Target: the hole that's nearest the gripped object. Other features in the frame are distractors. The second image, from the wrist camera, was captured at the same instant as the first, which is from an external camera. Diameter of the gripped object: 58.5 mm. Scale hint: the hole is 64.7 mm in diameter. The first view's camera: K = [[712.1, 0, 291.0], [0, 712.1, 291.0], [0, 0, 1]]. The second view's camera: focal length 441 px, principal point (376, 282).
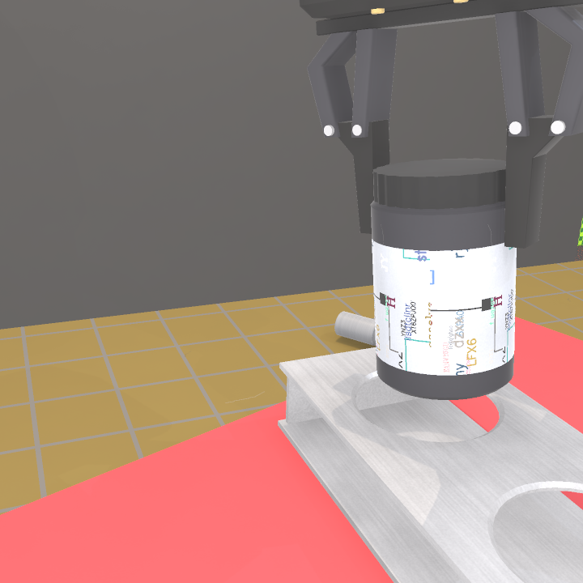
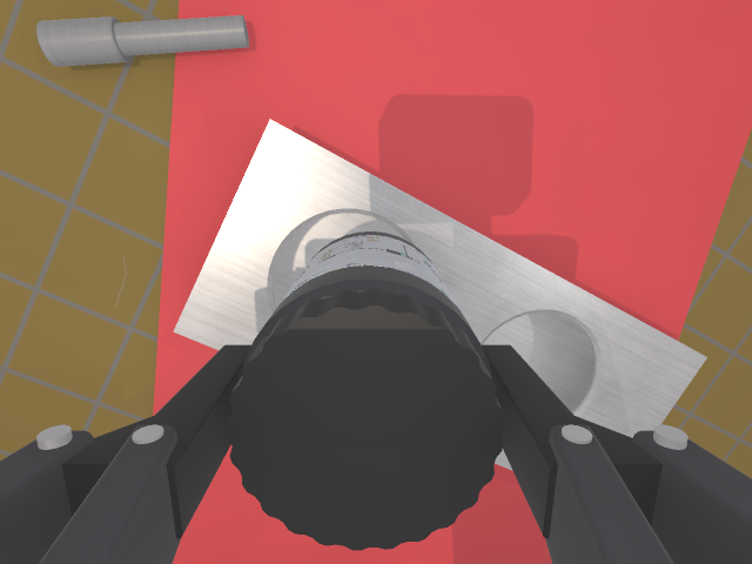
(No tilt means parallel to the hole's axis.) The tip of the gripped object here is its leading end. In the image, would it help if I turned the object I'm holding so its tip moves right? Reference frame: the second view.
No
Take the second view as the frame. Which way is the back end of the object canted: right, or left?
It's canted left.
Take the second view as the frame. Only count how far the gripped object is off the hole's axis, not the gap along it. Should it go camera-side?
Yes.
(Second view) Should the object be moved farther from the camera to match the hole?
No
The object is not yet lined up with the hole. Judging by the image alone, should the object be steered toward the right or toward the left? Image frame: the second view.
Toward the left
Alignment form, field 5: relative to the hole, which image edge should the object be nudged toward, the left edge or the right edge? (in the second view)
Left edge
